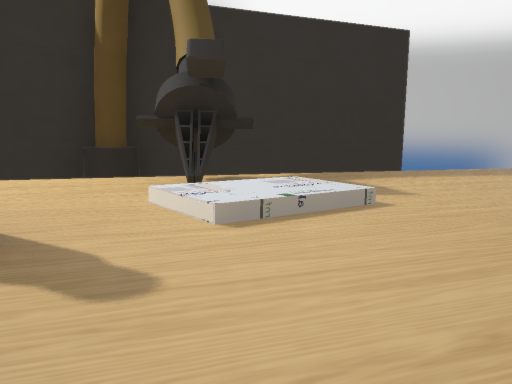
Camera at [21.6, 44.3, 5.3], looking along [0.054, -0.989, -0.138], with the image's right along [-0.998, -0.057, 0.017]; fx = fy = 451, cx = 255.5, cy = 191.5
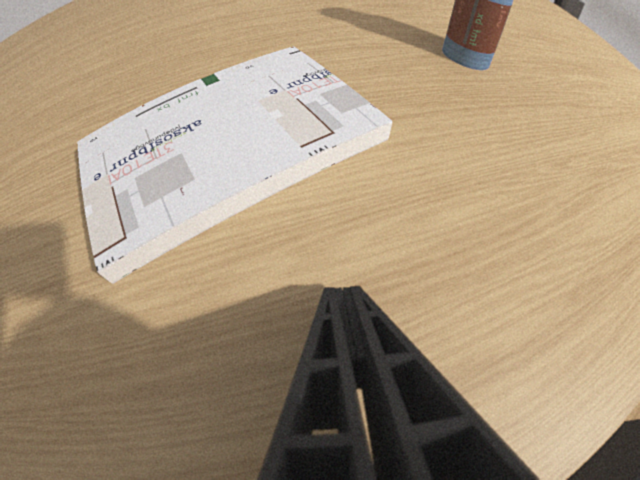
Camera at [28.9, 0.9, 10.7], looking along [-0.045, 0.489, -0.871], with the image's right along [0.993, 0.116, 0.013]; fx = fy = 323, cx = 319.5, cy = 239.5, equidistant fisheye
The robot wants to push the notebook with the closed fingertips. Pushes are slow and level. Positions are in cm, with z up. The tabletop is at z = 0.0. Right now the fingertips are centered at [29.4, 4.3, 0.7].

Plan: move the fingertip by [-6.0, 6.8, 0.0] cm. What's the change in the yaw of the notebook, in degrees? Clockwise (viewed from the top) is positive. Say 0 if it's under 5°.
0
